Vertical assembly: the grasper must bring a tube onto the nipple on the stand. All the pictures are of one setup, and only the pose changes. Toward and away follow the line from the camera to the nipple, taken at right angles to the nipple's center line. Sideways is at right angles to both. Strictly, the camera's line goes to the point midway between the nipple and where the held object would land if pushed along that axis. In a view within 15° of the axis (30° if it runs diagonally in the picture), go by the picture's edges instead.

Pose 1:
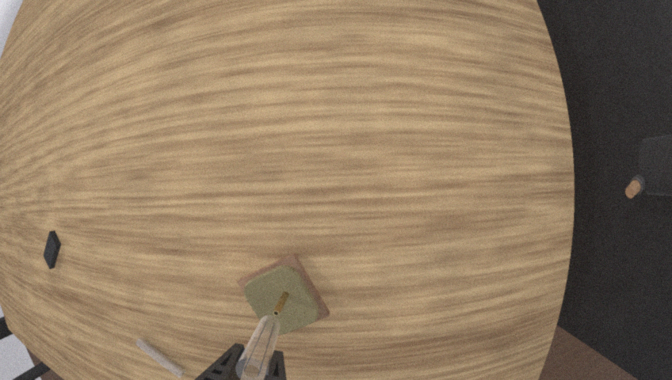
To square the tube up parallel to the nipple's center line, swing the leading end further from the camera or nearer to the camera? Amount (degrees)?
16 deg nearer
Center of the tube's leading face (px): (269, 324)
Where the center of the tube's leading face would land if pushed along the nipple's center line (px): (275, 313)
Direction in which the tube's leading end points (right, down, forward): [-0.13, 0.21, 0.97]

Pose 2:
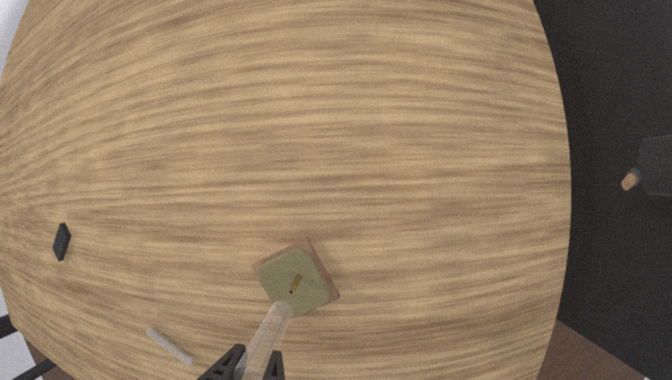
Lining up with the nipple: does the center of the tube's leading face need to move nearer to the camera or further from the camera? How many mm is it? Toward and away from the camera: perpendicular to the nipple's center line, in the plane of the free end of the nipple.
0.0 mm
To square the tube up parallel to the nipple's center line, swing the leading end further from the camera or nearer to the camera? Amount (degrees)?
0 deg
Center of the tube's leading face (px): (282, 309)
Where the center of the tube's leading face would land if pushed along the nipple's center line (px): (291, 292)
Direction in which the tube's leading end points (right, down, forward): [0.03, -0.02, 1.00]

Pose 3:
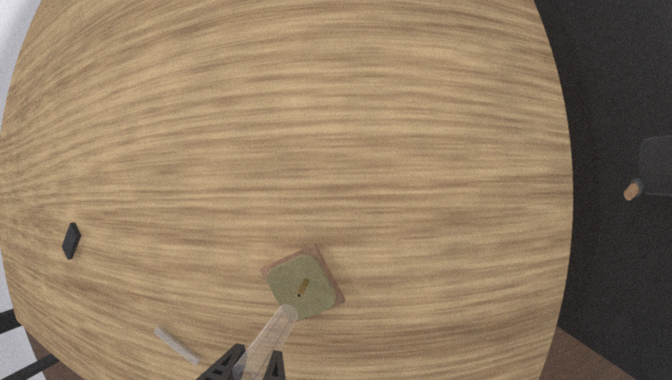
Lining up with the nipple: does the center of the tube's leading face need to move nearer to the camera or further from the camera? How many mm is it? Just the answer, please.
2.1 mm further
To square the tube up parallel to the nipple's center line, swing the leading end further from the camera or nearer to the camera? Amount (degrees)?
1 deg nearer
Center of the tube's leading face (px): (288, 313)
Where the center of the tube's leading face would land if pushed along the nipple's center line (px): (299, 292)
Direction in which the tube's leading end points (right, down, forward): [0.09, 0.03, 1.00]

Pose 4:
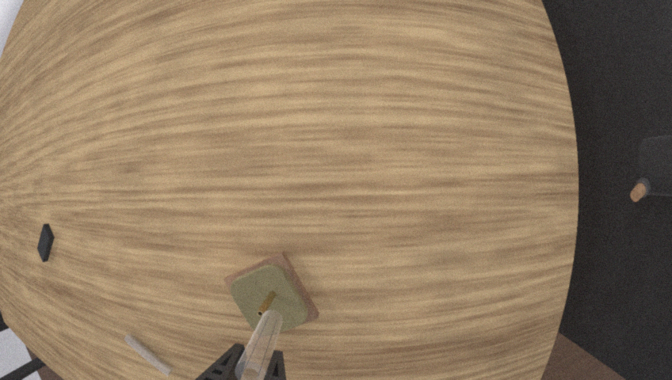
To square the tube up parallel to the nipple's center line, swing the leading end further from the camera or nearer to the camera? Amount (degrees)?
11 deg nearer
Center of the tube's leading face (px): (272, 319)
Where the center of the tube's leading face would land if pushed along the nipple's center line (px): (274, 315)
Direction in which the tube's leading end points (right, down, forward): [-0.10, 0.13, 0.99]

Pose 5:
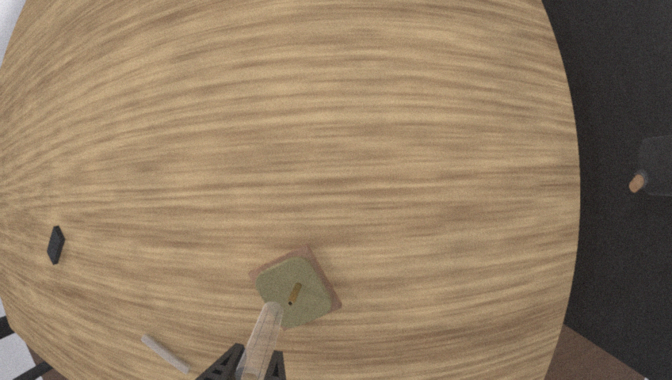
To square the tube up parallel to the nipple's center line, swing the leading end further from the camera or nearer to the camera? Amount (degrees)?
4 deg nearer
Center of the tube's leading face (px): (273, 310)
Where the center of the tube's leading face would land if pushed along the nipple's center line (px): (278, 300)
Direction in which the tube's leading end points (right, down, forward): [-0.08, 0.01, 1.00]
